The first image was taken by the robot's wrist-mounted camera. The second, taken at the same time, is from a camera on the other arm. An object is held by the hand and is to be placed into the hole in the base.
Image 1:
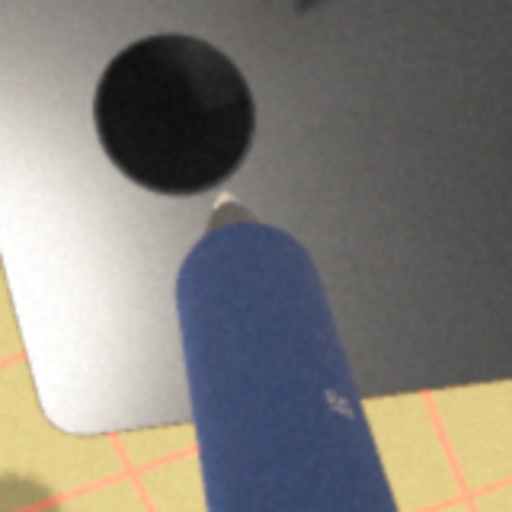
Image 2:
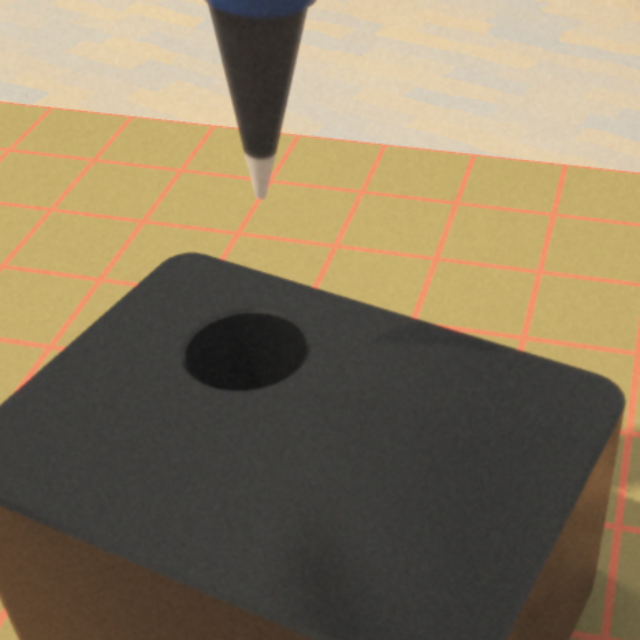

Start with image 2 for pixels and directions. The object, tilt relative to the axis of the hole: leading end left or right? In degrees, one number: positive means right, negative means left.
-5.2
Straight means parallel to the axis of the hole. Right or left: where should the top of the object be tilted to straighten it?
left
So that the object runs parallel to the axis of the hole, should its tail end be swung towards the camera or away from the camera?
away
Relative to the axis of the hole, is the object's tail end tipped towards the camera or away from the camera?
towards
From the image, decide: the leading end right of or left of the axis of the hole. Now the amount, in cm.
0.6 cm right
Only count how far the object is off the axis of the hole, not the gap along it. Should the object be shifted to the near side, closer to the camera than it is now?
No
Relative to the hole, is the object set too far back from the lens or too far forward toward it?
Too far forward toward the lens, 6 mm.
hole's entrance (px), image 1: (174, 117)
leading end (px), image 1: (225, 198)
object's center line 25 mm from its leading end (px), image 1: (241, 267)
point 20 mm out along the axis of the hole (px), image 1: (164, 160)
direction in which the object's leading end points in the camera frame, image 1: [-0.16, -0.54, 0.83]
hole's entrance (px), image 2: (246, 347)
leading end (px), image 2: (260, 196)
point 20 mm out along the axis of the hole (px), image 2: (231, 255)
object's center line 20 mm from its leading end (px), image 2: (259, 77)
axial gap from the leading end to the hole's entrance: 3.5 cm
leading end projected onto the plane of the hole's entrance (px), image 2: (282, 366)
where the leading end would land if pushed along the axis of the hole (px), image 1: (235, 119)
